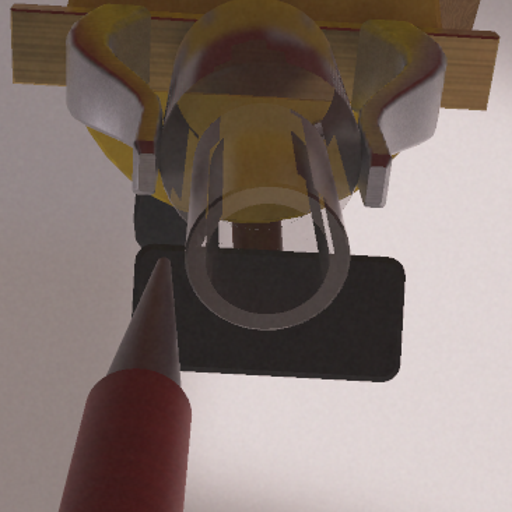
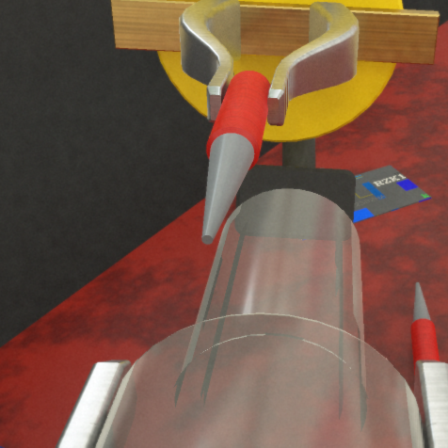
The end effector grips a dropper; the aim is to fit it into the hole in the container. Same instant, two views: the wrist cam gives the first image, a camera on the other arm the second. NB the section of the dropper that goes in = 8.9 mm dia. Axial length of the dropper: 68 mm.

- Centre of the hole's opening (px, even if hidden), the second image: x=290, y=248
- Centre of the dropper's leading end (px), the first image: x=163, y=263
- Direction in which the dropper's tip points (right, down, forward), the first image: [0.04, -0.45, 0.89]
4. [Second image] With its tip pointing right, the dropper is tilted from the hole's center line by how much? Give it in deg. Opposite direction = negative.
1
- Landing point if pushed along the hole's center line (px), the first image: x=165, y=255
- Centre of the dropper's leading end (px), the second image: x=207, y=239
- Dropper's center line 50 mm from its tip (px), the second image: x=242, y=118
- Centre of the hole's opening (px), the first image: x=267, y=260
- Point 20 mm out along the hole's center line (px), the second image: x=297, y=188
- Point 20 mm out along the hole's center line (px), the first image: x=273, y=339
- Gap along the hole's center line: 2 mm
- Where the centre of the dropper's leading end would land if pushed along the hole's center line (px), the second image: x=204, y=247
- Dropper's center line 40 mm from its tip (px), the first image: x=130, y=457
